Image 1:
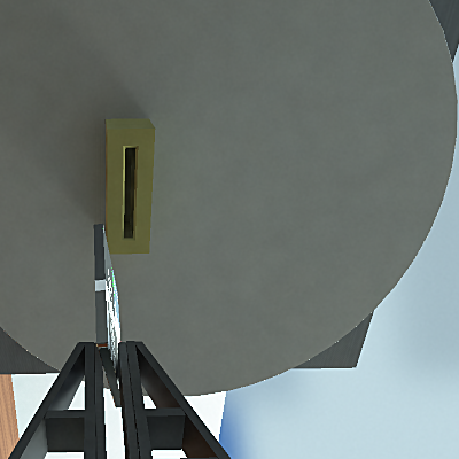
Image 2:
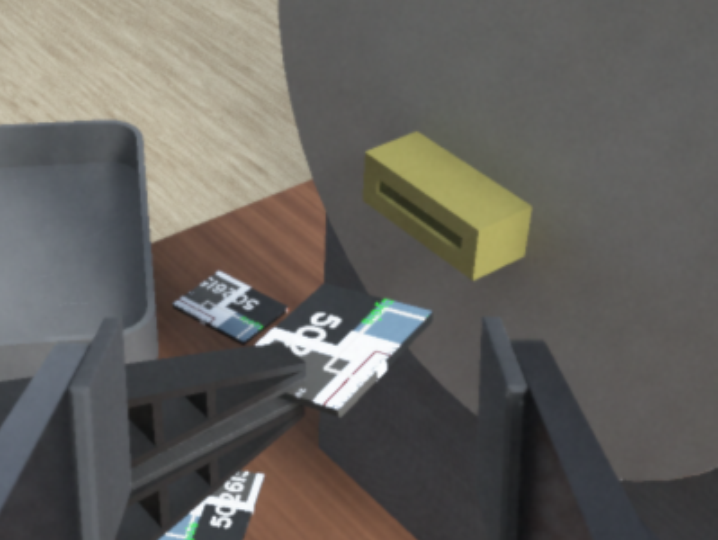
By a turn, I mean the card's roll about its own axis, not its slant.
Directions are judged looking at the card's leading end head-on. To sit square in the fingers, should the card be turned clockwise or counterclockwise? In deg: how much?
counterclockwise, 9°
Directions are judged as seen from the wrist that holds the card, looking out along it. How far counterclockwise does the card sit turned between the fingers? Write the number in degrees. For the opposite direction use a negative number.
9
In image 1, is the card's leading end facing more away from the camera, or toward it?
away
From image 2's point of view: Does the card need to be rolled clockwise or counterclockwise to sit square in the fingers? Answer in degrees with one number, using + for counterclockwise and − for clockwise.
-9
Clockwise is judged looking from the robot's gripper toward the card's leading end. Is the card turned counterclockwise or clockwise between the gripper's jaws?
counterclockwise
